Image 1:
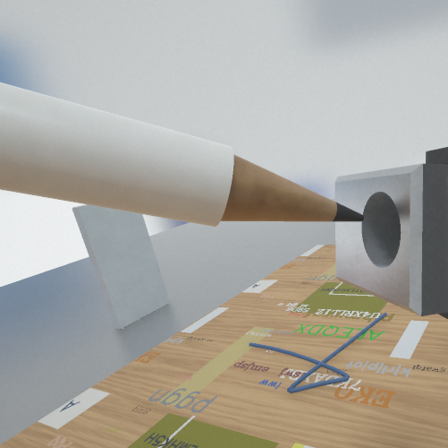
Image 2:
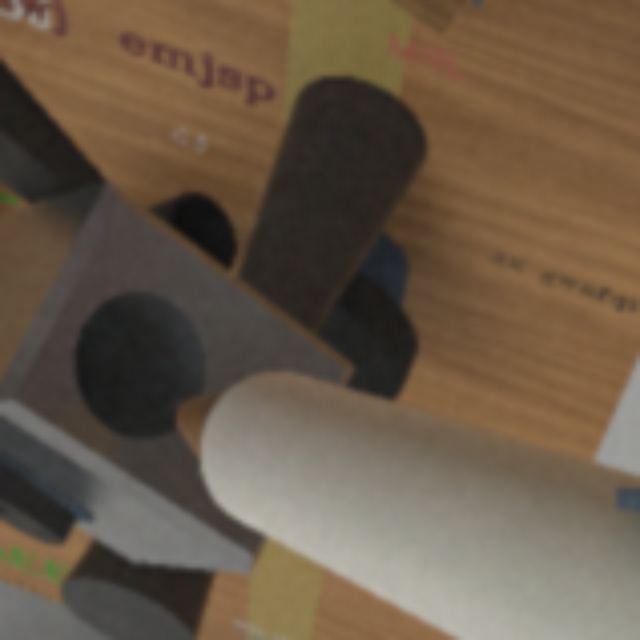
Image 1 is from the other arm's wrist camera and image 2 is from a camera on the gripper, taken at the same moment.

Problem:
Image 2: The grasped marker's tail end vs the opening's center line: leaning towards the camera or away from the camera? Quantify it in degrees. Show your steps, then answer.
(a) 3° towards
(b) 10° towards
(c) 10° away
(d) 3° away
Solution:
Leading end at (173, 408)
50 mm back along its center line: (375, 492)
If it were straight, that would be at (471, 391)
The difference has a component of 92.9 px towards the camera
At about 10.52 px/mm, that's 92.9 / 10.52 = 8.8 mm
Its tail end leans asin(8.8 / 50) = 10° that way, so its leading end points away from the camera
So: b

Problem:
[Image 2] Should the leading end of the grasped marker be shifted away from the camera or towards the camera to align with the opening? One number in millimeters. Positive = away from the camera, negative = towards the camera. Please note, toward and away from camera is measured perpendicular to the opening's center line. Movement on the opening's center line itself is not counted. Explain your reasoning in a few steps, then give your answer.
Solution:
Image 2: leading end at (173, 408), opening at (141, 366)
Image 1: leading end at (362, 218), opening at (379, 229)
Let g be the gap along the axis, d the offset away from image 2's camera, and s the offset downward in image 2
s ≈ 4.5 mm
In image 2 it looks 2.7 mm out along the axis: 0.45 g + 0.89 d - 0.02 s = 2.7
In image 1 it looks 3.5 mm out along the axis: 0.86 g + 0.44 d + 0.26 s = 3.5
Solving: g = 1.5 mm, d = 2.4 mm
So: -2.4
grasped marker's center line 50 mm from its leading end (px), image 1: (71, 152)
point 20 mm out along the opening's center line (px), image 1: (281, 234)
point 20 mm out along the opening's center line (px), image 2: (239, 355)
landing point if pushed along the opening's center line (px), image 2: (167, 408)
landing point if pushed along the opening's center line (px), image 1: (367, 218)

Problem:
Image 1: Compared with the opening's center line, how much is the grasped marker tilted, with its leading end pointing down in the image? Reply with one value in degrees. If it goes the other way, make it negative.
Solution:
12

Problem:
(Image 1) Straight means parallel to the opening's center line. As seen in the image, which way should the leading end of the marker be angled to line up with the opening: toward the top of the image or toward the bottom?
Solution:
top
